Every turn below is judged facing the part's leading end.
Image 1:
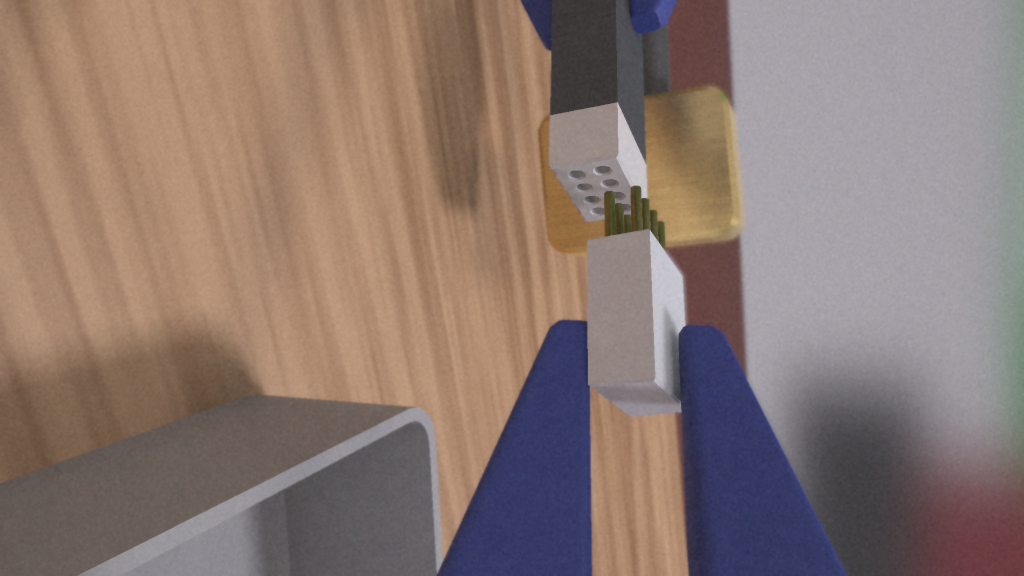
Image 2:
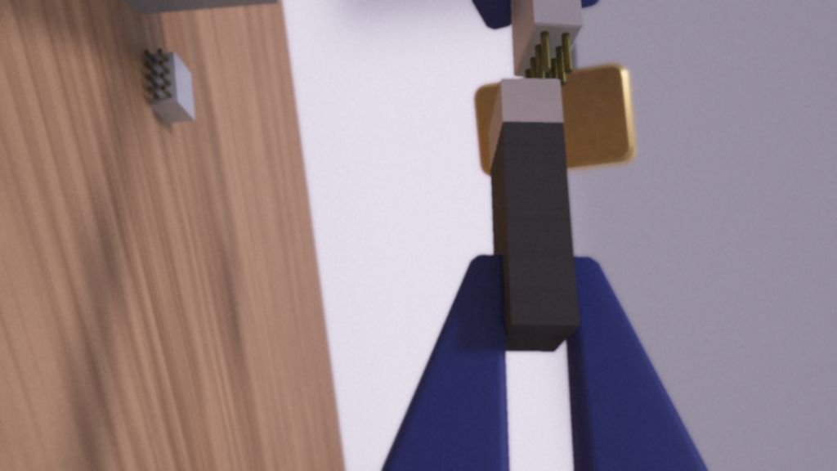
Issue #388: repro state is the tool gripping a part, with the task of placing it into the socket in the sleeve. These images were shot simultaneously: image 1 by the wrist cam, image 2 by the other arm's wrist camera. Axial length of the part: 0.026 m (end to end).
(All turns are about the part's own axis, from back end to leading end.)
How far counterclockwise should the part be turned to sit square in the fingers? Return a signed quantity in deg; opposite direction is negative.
+28
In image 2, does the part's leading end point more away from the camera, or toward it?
toward
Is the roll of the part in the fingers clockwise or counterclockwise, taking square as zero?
clockwise
